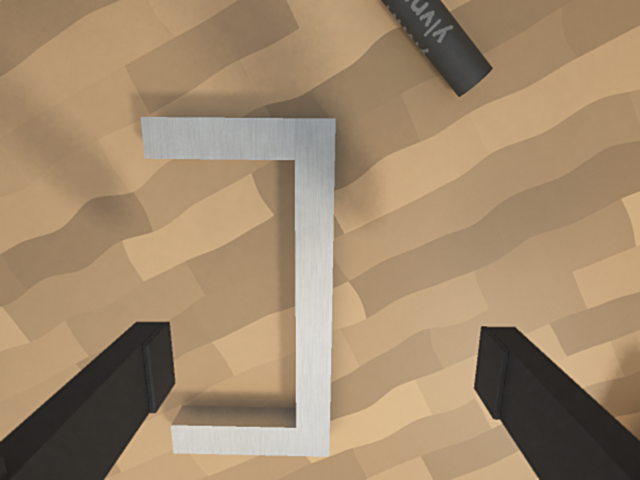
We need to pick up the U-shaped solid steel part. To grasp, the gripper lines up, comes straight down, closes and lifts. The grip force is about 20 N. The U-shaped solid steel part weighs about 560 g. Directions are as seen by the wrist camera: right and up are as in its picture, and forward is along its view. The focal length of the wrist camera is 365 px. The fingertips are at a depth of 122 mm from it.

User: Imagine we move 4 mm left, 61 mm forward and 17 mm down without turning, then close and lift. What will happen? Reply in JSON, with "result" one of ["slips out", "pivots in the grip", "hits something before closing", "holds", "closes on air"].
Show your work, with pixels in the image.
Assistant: Open fingertips: (213, 348) and (415, 352)
Their height above the table: 5 mm
Way in: clear.
The fingers overlap it by 9 mm from their tips.
Width at the pads: 16 mm
Once gripped, the pads press on it head-on.
Weight: about 560 g
Center of mass: (278, 299), 33 mm horizontally from the middle of where it's gripped
The pads can hold that.
Answer: {"result": "holds"}
